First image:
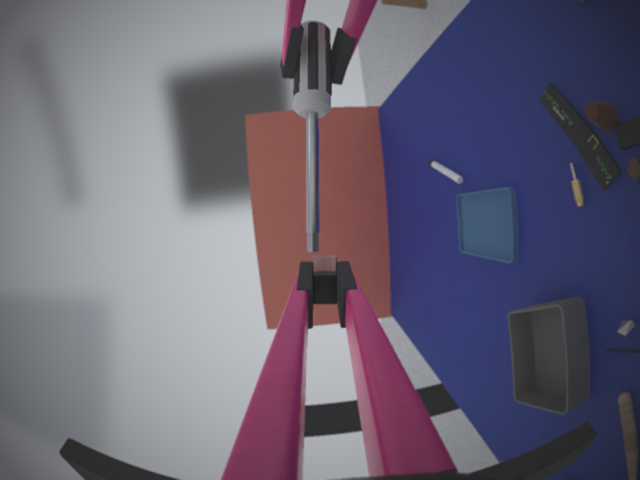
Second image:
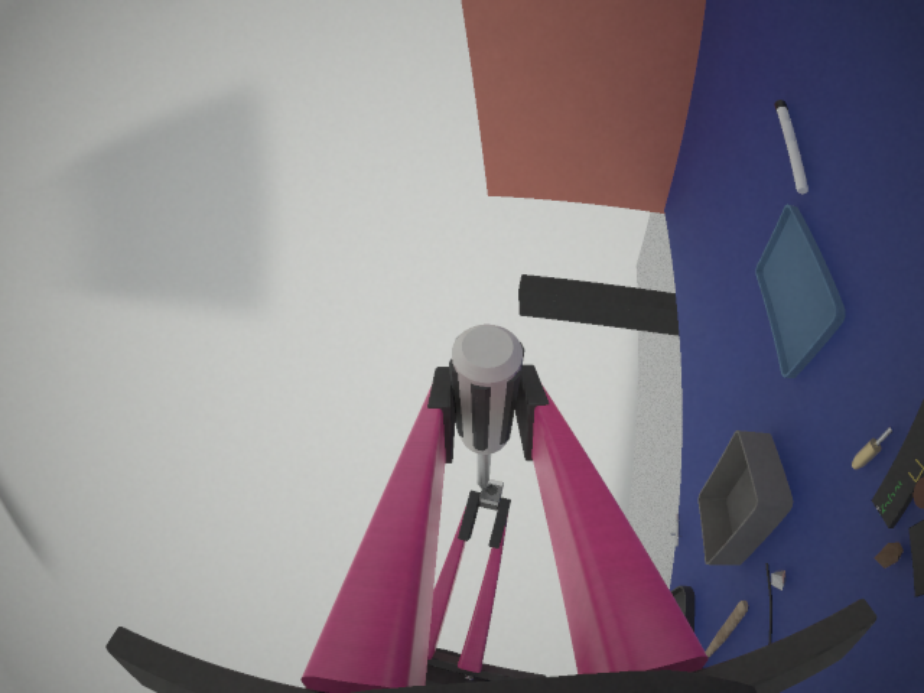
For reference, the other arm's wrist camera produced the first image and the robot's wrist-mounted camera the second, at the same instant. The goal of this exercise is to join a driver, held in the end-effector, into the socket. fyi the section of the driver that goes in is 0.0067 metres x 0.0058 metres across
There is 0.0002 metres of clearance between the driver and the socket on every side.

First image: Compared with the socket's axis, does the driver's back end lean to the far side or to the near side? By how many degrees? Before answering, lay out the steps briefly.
If it were straight, the driver would be seen about 85° from end-on
It's seen about 85° from end-on
Its back end leans 85 - 85 = 0°
Answer: 0°
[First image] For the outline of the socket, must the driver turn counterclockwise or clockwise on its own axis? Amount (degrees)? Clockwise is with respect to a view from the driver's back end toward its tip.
Can't tell exactly from this view: somewhere between 7° clockwise and 24° counterclockwise. I'd look again from closer, or from another side.
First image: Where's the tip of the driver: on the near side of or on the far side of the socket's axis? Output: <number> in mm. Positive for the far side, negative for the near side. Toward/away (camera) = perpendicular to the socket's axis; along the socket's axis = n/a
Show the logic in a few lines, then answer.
The first image: tip at (313, 251), socket at (324, 256)
The second image: tip at (483, 483), socket at (491, 490)
Let g be the gap along the axis, d the offset away from the first image's camera, and s the offset to the right in the first image
s ≈ -5.8 mm
In the first image it looks 2.3 mm out along the axis: 0.99 g + 0.1 d = 2.3
In the second image it looks 3.3 mm out along the axis: 0.26 g + 0.96 d - 0.13 s = 3.3
Solving: g = 2.1 mm, d = 2.1 mm
Answer: 2.1
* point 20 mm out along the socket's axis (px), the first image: (324, 216)
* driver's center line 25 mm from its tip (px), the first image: (312, 203)
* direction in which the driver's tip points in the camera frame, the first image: [0.01, 1.00, 0.05]
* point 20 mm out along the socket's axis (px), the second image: (493, 480)
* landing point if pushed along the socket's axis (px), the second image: (483, 484)
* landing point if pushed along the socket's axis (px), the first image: (313, 255)
